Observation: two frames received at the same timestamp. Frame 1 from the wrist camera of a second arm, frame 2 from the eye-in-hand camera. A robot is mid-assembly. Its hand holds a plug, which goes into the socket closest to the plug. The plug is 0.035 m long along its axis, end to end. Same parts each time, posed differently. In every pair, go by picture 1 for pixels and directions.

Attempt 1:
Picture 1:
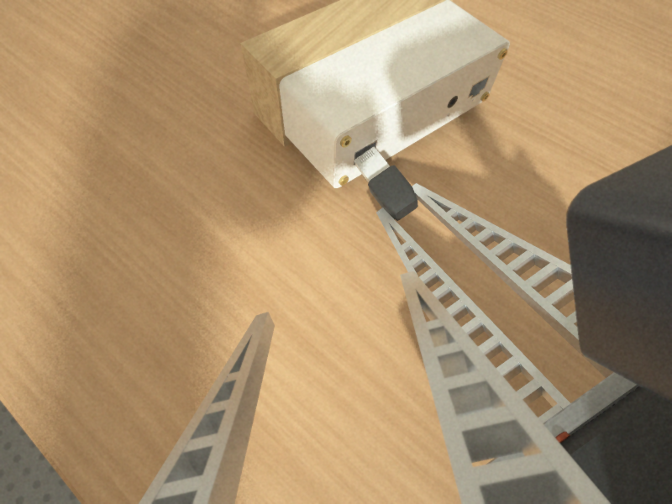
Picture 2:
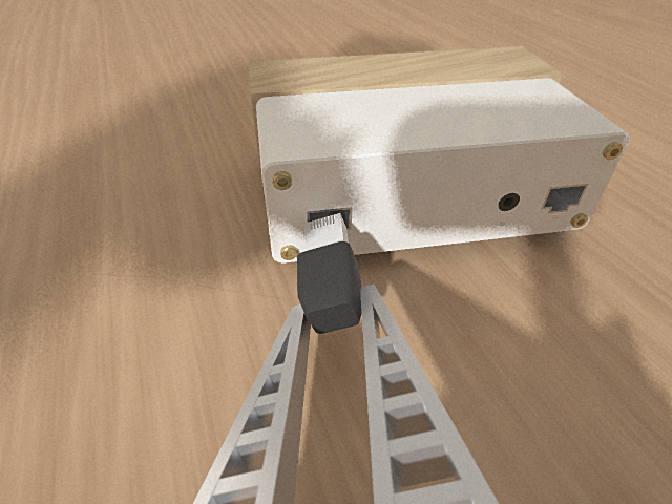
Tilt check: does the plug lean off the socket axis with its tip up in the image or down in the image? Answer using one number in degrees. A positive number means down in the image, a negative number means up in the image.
-6.3

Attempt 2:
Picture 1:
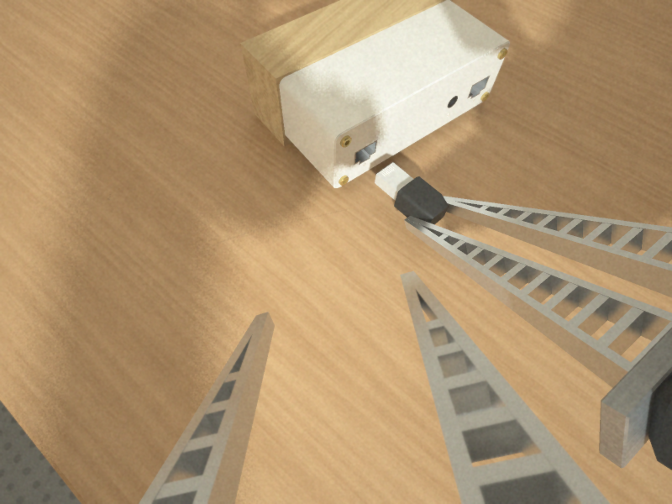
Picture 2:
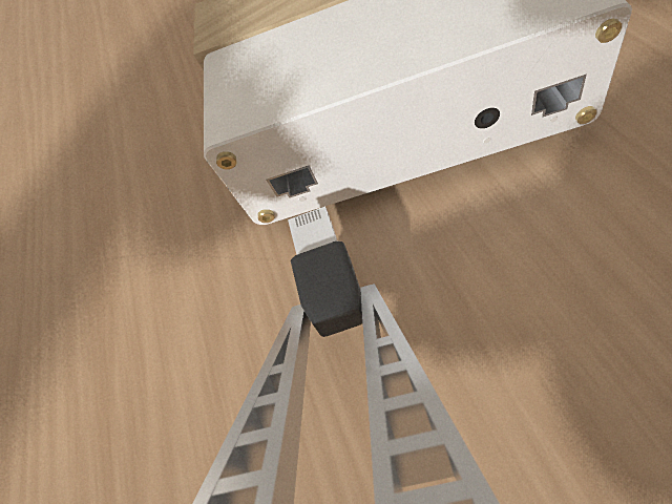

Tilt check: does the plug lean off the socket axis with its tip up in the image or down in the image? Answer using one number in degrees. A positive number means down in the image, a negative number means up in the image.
4.6

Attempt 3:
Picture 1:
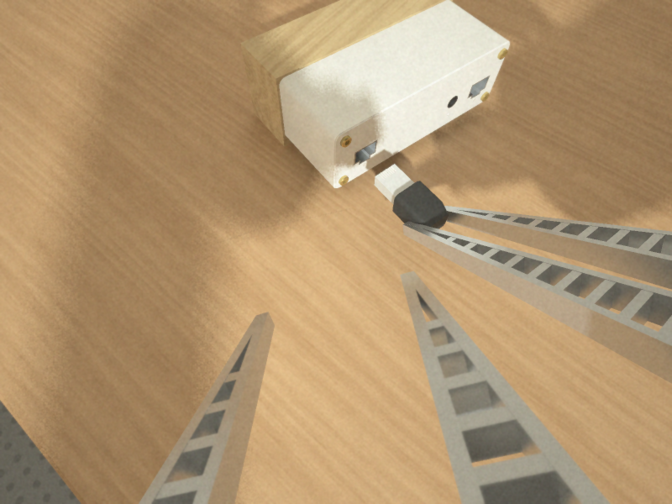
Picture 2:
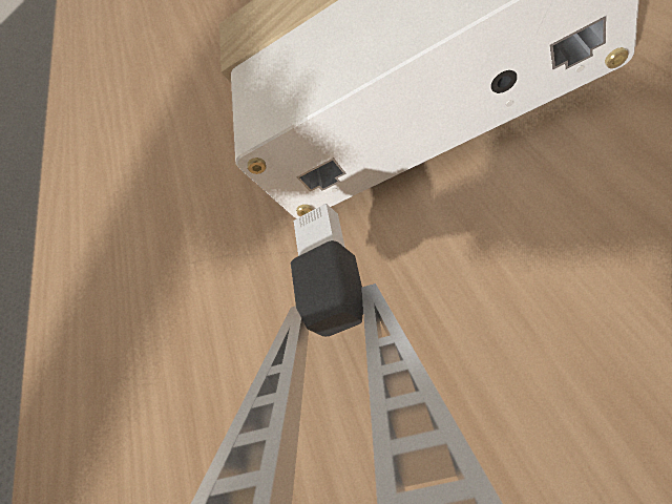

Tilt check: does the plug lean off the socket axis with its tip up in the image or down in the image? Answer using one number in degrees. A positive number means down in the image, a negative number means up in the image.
0.0

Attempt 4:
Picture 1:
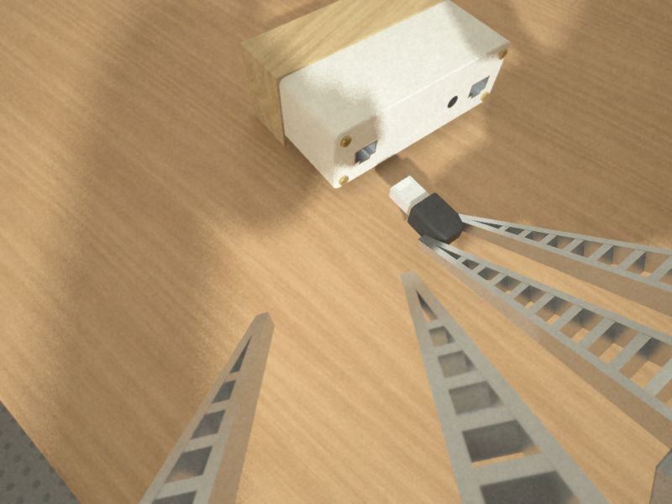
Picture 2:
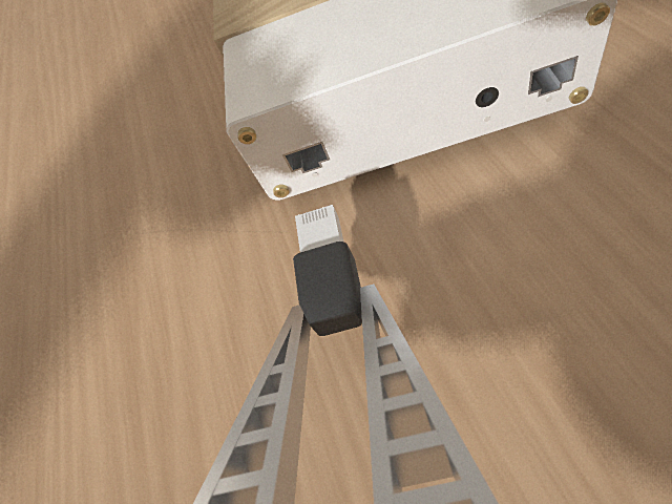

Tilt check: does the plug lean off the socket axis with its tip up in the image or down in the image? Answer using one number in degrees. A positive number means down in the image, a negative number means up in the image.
0.0

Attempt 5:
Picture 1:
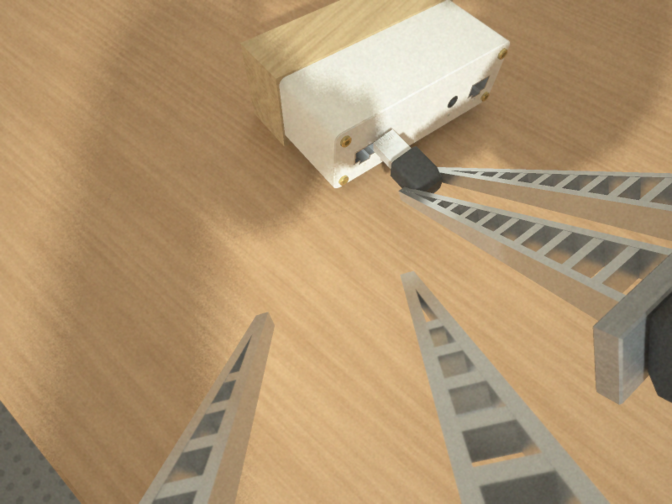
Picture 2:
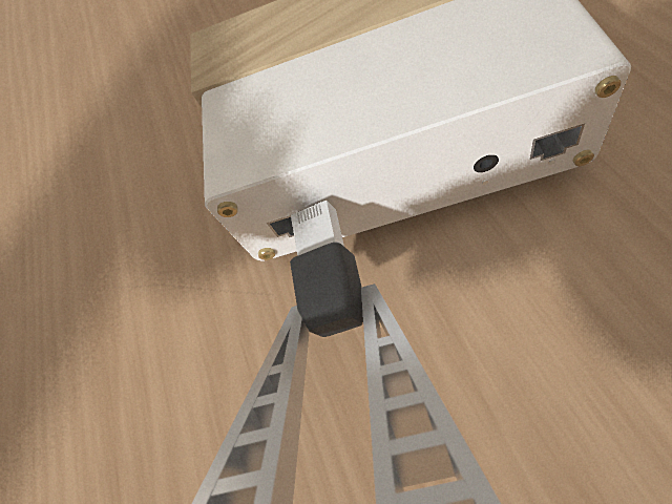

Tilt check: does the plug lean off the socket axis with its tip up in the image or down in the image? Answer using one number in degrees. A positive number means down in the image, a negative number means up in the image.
-2.4

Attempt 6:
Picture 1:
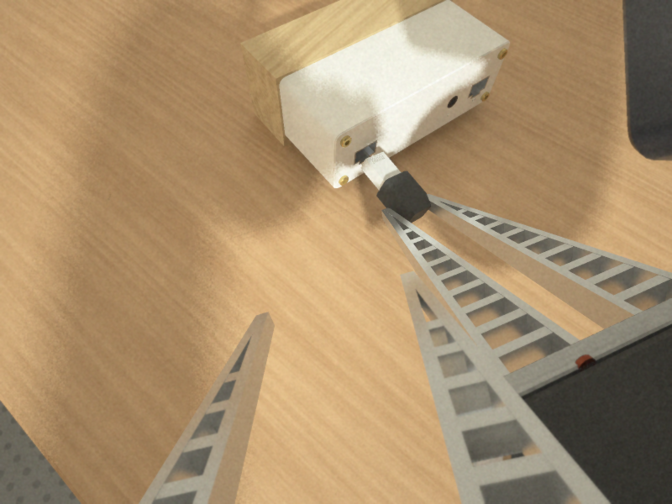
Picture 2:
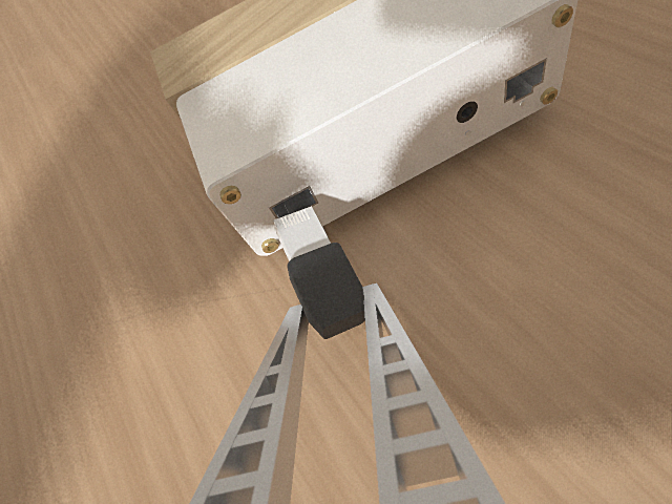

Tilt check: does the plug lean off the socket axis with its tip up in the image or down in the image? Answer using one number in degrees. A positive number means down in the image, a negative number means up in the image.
-4.9
